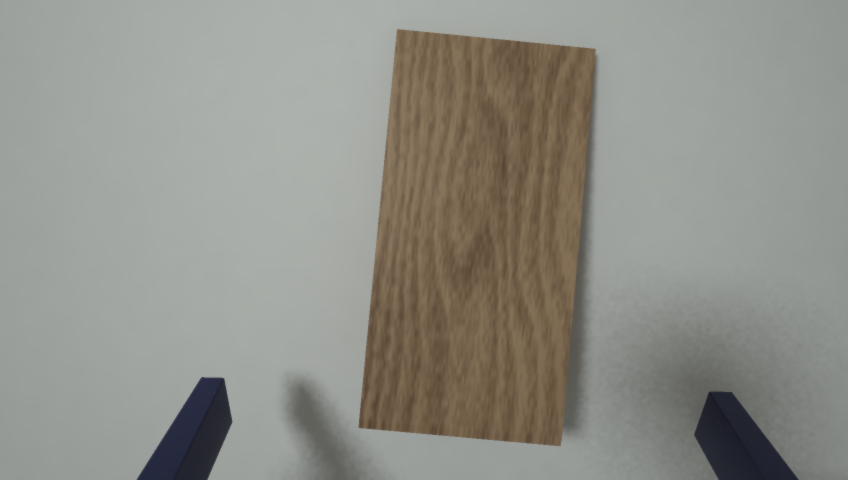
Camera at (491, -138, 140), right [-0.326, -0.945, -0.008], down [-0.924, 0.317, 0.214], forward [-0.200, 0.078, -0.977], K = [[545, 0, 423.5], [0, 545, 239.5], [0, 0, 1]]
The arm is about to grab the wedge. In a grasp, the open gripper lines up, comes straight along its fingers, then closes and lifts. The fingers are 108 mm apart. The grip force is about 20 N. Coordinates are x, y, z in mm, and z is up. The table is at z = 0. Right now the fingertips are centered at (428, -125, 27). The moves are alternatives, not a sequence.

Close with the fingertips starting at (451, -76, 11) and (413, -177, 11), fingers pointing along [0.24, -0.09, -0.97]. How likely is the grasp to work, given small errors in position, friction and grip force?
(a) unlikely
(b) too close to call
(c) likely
c

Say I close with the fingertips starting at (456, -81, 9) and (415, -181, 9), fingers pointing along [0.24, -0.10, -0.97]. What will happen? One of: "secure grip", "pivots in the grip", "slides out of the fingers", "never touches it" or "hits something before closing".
secure grip

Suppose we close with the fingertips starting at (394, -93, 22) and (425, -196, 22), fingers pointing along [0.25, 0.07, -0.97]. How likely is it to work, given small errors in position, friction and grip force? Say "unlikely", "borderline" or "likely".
unlikely

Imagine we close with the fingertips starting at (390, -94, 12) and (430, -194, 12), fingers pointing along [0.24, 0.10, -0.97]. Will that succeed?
No

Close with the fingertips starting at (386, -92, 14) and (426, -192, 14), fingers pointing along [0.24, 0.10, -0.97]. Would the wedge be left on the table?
Yes

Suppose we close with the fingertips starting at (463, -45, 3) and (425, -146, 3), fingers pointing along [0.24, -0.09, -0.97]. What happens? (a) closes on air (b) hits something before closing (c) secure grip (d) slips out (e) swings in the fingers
b

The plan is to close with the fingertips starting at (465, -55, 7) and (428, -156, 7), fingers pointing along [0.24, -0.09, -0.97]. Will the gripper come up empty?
No.
